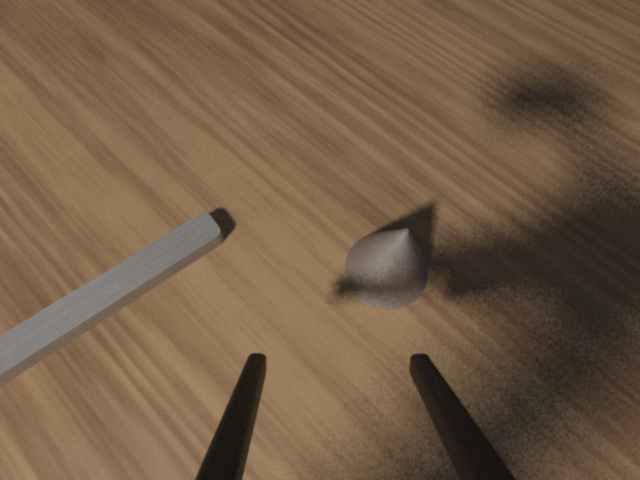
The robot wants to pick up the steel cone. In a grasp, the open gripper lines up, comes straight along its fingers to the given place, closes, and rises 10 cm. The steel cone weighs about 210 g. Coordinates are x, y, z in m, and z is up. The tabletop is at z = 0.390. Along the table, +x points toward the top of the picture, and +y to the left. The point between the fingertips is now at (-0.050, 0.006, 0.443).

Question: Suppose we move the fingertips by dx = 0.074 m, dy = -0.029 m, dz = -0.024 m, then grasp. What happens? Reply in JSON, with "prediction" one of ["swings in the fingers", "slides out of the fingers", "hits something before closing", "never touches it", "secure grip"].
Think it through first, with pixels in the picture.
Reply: Open fingertips: (337, 216) and (440, 217)
Their height above the table: 0.029 m
Way in: clear.
The fingers overlap it by 0.026 m from their tips.
They meet a corner or a slope.
That's too steep for friction to hold.
Answer: {"prediction": "slides out of the fingers"}

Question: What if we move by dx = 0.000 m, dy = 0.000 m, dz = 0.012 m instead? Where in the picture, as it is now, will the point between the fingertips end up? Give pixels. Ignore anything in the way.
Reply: (340, 359)

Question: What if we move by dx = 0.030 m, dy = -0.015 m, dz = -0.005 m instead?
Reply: (372, 289)

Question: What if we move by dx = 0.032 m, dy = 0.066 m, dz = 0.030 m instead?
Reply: (138, 249)
